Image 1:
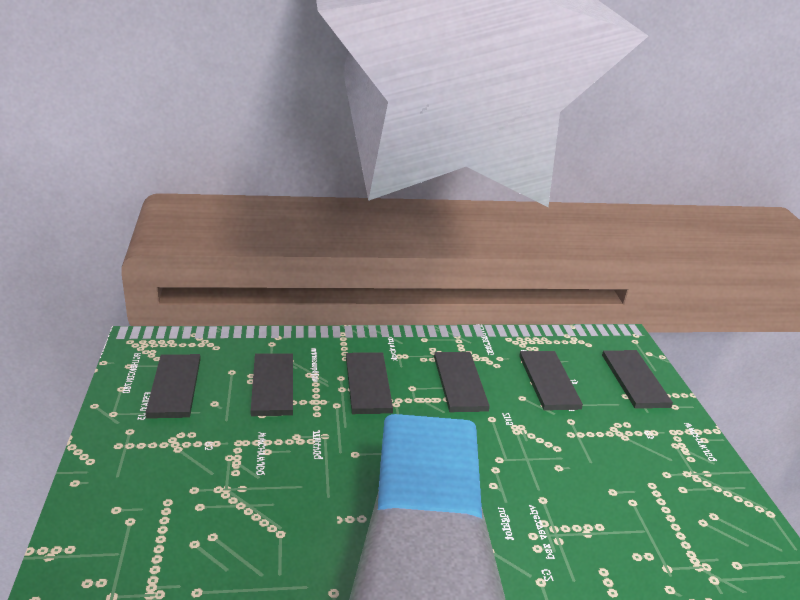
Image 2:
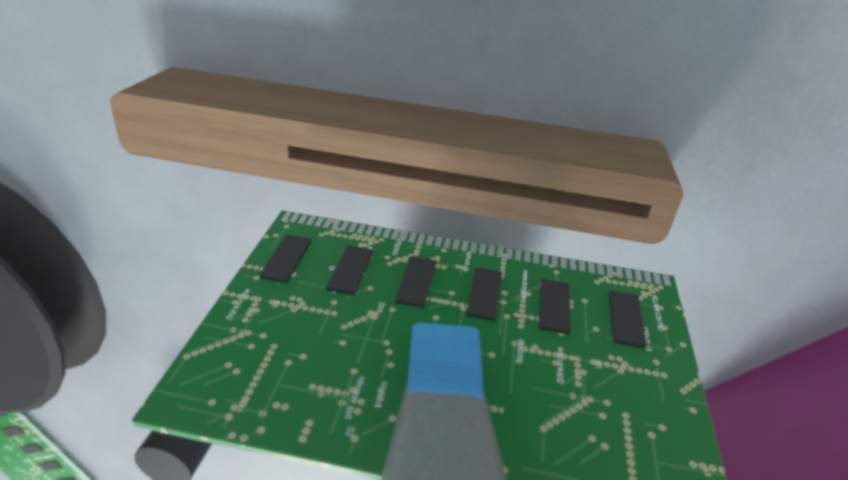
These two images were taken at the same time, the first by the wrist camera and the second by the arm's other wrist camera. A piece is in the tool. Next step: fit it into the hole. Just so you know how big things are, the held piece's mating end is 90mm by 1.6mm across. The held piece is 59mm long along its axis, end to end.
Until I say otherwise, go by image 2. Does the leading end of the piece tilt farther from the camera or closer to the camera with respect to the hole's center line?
Closer
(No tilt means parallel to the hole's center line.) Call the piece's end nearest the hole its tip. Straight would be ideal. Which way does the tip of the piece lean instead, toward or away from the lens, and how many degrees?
Toward the lens, 3.9°
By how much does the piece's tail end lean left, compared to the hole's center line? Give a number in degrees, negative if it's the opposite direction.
-0.9
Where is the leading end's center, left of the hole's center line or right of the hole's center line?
Right
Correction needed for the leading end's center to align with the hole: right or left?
Left
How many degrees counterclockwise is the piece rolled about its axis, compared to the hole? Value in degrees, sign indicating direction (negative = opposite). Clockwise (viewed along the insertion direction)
0.4
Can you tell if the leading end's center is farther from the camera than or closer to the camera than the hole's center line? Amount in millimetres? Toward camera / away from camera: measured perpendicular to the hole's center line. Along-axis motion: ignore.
Farther, 5.4 mm
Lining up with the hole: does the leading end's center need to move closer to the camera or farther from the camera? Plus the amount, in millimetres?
Closer, 5.4 mm
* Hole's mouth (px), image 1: (402, 296)
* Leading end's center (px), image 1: (389, 328)
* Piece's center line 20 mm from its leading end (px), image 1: (403, 400)
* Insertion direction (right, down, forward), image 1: [-0.12, -0.56, 0.82]
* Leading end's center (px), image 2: (469, 243)
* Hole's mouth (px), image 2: (462, 180)
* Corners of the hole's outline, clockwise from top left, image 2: (288, 145), (650, 205), (645, 218), (289, 158)
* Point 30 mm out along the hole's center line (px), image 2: (442, 244)
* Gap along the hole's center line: 18.7 mm
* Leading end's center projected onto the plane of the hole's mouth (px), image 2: (479, 204)
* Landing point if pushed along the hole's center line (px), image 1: (378, 270)
